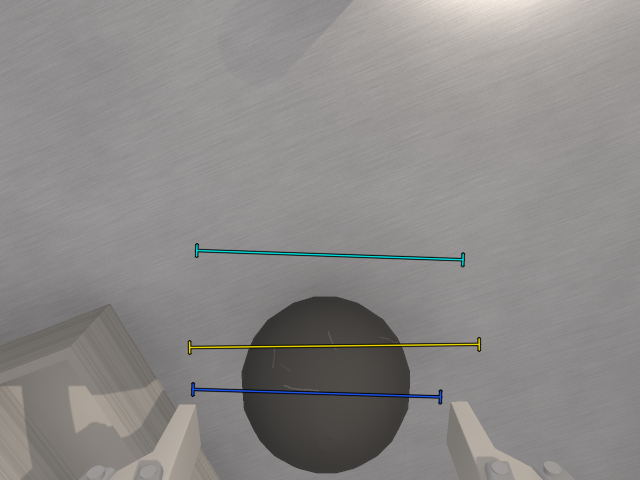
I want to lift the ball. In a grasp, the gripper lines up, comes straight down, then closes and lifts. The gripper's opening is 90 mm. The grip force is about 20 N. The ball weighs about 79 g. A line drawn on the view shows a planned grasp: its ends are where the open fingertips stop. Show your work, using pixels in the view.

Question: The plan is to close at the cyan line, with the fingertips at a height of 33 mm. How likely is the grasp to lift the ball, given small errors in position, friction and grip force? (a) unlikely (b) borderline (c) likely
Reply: Open fingertips: [196, 250] and [462, 259]
Way in: clear.
Between the pads: nothing. They close 11 mm to the side of it.
Answer: a
